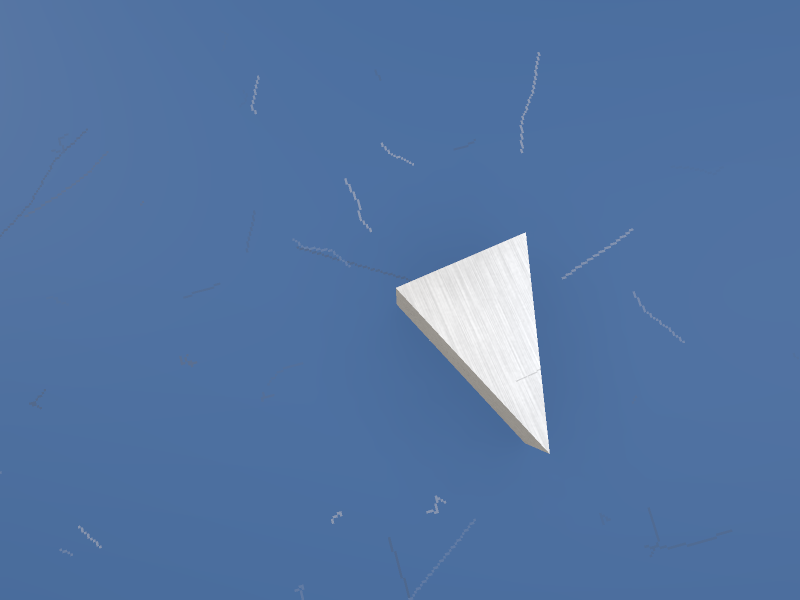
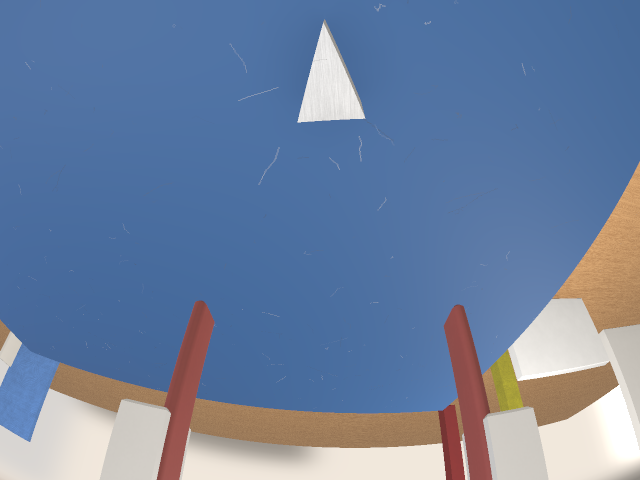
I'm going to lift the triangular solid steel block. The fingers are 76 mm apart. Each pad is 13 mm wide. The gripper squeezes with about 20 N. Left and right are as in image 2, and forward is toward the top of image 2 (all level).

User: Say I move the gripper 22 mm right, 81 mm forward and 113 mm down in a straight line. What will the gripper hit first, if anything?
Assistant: Nothing
